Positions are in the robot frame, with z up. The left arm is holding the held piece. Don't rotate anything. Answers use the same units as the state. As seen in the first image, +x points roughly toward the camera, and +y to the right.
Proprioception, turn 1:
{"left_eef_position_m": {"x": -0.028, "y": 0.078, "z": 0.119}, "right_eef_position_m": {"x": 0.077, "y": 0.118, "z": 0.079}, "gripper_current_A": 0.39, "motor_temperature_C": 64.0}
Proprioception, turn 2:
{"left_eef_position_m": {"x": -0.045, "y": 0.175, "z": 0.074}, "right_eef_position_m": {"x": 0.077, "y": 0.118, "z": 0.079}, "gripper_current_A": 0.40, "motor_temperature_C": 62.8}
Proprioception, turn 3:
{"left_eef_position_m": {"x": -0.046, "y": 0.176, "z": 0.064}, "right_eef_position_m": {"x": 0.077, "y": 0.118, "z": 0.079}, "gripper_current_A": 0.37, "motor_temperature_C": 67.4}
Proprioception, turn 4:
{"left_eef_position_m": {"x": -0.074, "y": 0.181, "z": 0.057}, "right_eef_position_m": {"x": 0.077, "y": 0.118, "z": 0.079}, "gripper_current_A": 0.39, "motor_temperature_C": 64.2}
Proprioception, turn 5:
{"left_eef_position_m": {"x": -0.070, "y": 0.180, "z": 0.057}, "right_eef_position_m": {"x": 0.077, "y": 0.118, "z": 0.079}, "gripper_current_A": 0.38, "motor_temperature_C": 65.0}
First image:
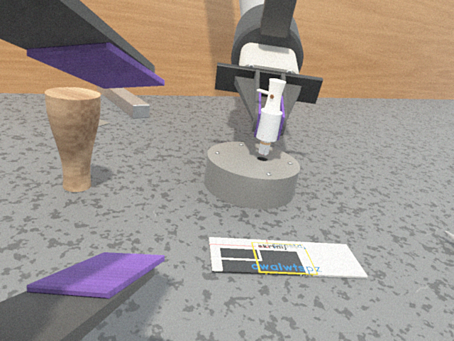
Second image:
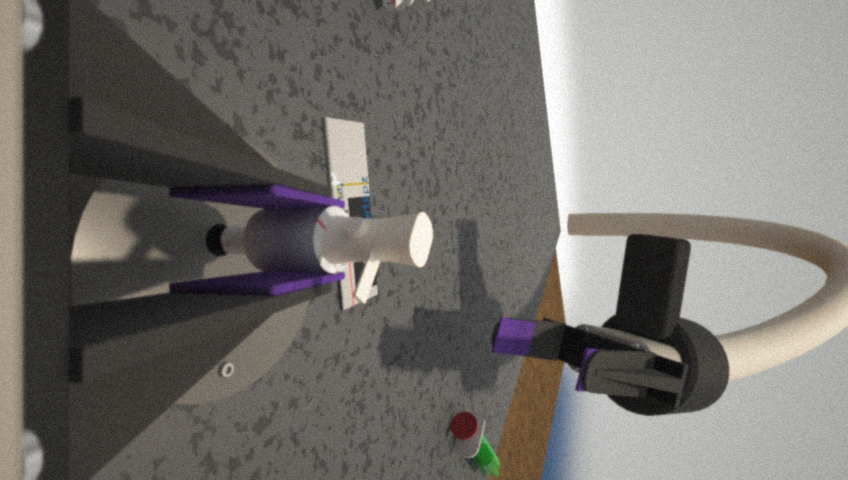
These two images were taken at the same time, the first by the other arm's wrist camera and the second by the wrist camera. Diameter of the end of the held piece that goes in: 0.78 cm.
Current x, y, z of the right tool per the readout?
{"x": 0.077, "y": 0.118, "z": 0.079}
